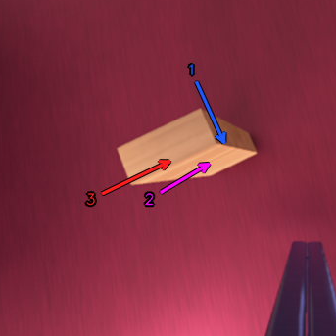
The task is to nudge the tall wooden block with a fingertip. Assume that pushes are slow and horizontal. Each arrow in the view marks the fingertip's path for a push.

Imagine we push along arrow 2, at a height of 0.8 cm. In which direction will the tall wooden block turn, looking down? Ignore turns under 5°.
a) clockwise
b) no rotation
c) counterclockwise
b
